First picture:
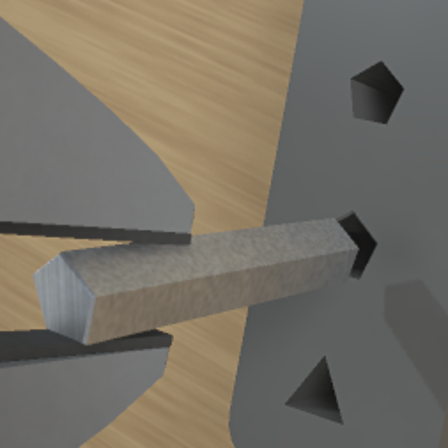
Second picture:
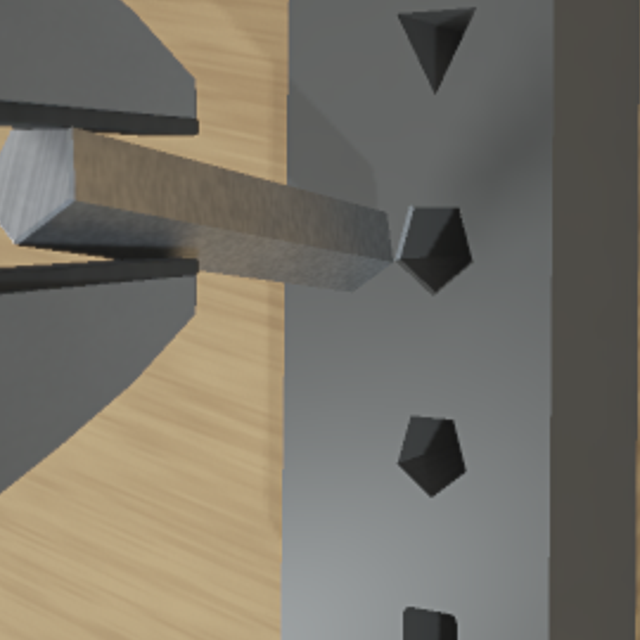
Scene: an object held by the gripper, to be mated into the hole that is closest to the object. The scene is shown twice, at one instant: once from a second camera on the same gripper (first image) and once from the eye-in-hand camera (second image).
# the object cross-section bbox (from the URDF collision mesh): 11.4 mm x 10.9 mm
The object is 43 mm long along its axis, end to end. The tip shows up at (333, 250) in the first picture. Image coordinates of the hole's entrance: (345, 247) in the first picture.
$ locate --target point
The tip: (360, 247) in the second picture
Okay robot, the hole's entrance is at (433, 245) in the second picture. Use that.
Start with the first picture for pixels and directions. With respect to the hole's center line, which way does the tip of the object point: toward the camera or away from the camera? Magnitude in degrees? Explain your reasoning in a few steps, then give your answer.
Tip at (333, 250)
30 mm back along its center line: (166, 281)
If it were straight, that would be at (182, 245)
The difference has a component of 19.0 px away from the camera
At about 5.86 px/mm, that's 19.0 / 5.86 = 3.2 mm
Its back end leans asin(3.2 / 30) = 6° that way, so its tip points toward the camera
Answer: Toward, 6°
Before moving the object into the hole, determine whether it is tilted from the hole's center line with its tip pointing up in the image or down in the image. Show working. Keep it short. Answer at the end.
Tip at (333, 250)
30 mm back along its center line: (166, 281)
If it were straight, that would be at (182, 245)
The difference has a component of 37.2 px down in the image
At about 7.37 px/mm, that's 37.2 / 7.37 = 5.0 mm
Its back end leans asin(5.0 / 30) = 10° that way, so its tip points up in the image
Answer: Up
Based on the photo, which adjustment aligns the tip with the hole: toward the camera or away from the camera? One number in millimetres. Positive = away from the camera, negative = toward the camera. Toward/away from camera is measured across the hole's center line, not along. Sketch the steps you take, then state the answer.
The first picture: tip at (333, 250), hole at (345, 247)
The second picture: tip at (360, 247), hole at (433, 245)
Let g be the gap along the axis, d the offset away from the first picture's camera, and s the offset downward in the first picture
s ≈ 0.8 mm
In the first picture it looks 1.9 mm out along the axis: 0.61 g + 0.79 d = 1.9
In the second picture it looks 9.1 mm out along the axis: 0.65 g - 0.75 d + 0.1 s = 9.1
Solving: g = 8.8 mm, d = -4.4 mm
Answer: 4.4
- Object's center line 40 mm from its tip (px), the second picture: (56, 184)
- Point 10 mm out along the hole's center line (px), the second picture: (380, 248)
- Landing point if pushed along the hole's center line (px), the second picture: (408, 245)
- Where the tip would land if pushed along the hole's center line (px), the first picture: (365, 252)
